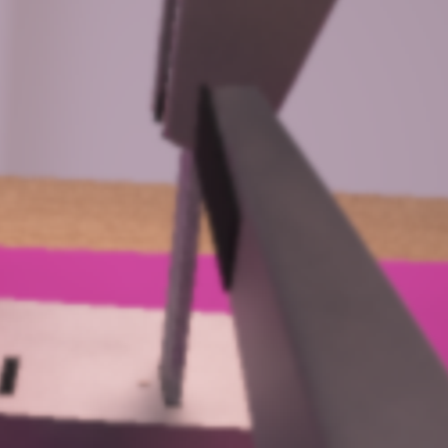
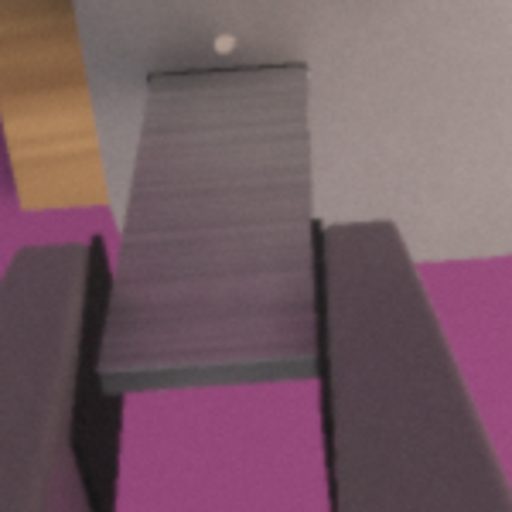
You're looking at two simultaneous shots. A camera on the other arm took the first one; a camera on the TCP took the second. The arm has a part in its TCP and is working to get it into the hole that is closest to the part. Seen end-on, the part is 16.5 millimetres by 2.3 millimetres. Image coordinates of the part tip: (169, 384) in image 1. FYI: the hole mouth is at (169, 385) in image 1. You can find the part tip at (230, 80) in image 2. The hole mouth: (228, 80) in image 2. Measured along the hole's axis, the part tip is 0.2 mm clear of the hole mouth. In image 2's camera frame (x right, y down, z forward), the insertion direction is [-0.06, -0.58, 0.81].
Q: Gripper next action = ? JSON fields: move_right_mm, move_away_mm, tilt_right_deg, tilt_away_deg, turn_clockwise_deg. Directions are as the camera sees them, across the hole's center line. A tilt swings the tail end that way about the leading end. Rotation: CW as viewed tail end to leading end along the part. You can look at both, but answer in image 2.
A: {"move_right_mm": -0.2, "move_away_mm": 0.0, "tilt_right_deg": 0, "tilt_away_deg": 0, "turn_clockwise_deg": 0}
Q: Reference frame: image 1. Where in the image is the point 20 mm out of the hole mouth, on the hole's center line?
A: (182, 268)
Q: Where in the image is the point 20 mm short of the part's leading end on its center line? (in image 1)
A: (182, 266)
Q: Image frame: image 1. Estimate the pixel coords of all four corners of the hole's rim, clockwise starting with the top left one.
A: (157, 366), (173, 367), (182, 407), (165, 406)
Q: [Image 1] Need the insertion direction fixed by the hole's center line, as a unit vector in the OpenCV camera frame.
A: [-0.07, 0.97, 0.21]
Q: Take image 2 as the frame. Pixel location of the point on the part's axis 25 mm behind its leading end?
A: (222, 193)
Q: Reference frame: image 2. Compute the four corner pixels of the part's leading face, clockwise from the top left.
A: (150, 76), (307, 65), (309, 85), (153, 95)
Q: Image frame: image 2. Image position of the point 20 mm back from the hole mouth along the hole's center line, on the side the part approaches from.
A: (222, 167)
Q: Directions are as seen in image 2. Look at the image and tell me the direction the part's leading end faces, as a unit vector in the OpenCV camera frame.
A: [-0.05, -0.58, 0.81]
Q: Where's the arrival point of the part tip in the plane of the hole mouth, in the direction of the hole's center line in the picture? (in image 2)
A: (230, 79)
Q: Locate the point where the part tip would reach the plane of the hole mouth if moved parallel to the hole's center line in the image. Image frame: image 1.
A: (169, 385)
